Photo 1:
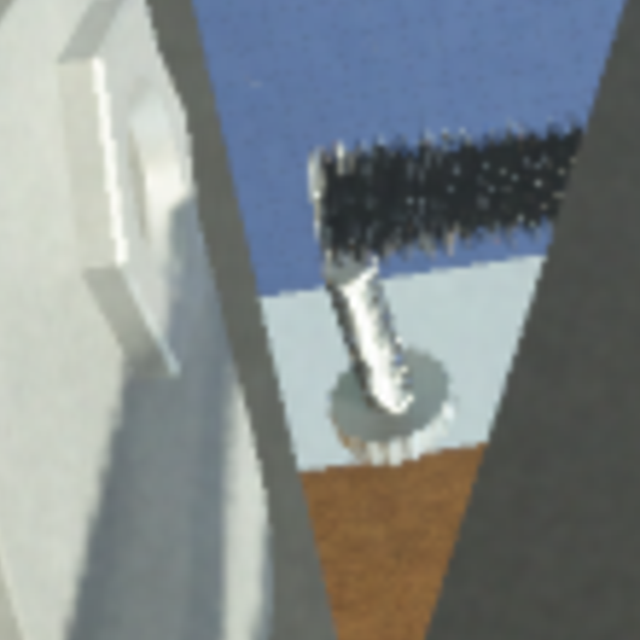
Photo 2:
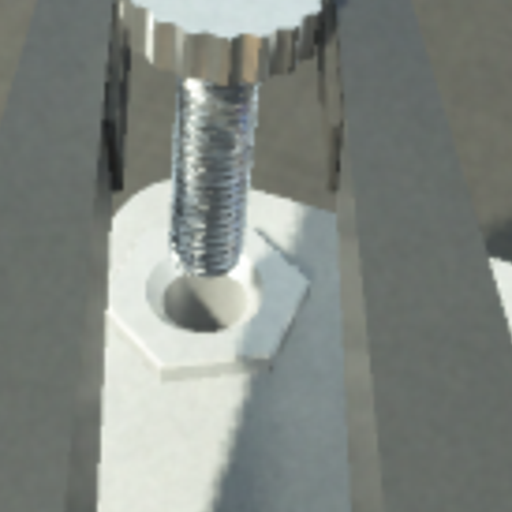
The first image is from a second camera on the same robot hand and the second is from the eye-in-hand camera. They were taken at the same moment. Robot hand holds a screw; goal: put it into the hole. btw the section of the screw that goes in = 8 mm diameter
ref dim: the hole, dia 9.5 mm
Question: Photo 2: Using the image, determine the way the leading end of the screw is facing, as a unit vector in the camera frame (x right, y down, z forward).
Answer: [-0.06, 0.80, 0.60]
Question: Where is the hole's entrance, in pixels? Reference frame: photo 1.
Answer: x=157, y=182
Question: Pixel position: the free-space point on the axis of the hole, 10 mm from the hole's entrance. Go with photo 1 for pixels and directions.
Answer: x=320, y=157
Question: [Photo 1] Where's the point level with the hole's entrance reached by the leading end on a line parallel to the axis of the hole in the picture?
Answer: x=154, y=233
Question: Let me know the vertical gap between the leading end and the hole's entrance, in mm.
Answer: 10
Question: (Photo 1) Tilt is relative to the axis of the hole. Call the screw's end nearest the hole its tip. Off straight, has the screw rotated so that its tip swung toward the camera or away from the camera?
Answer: Toward the camera
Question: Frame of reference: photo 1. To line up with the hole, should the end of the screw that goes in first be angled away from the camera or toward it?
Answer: away
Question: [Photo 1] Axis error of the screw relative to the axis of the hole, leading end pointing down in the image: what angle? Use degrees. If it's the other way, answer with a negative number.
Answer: -1
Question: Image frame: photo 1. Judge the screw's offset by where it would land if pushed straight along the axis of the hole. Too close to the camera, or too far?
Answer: Too close.
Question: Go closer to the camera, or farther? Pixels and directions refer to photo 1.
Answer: Farther.
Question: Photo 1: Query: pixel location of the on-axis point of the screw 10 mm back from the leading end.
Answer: x=486, y=186
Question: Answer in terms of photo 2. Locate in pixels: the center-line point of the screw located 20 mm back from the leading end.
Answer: x=216, y=104
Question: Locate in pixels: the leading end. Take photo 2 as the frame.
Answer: x=205, y=253
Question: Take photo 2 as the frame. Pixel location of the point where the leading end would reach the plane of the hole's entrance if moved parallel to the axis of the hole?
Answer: x=206, y=317
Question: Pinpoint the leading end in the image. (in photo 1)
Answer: x=319, y=208
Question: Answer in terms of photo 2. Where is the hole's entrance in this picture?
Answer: x=204, y=289
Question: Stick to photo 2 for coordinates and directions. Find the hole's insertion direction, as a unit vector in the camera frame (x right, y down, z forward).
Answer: [0.00, 0.78, 0.62]
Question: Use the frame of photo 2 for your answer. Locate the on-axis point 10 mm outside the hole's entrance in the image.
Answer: x=204, y=224
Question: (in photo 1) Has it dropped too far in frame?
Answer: Yes
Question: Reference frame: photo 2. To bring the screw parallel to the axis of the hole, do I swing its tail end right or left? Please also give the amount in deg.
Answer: 3° left
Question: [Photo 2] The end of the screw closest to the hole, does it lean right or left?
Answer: It leans left.
